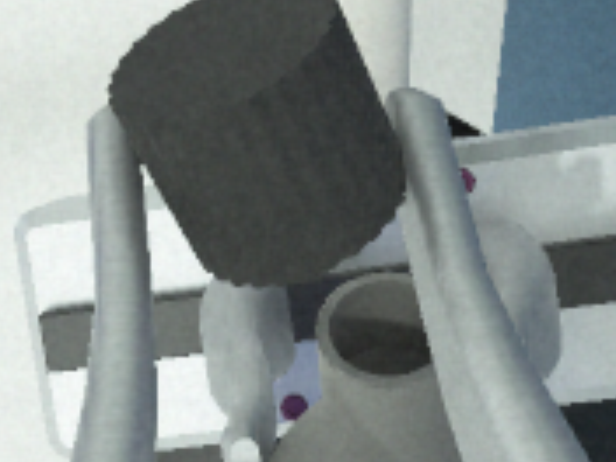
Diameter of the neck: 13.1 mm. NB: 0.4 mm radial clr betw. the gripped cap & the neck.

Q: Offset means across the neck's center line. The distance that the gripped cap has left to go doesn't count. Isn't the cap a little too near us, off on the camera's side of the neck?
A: Yes
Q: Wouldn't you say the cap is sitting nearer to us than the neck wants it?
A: Yes
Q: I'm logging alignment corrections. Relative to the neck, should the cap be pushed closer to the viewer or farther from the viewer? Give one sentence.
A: It should be pushed farther from the viewer.
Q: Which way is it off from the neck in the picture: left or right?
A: Left
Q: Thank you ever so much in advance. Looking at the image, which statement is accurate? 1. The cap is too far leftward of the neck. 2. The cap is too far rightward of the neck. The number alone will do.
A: 1
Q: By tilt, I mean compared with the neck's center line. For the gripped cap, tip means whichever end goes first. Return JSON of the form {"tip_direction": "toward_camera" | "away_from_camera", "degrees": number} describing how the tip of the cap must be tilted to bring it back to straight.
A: {"tip_direction": "away_from_camera", "degrees": 11}
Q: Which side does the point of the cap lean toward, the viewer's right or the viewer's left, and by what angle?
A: The viewer's right, 17°
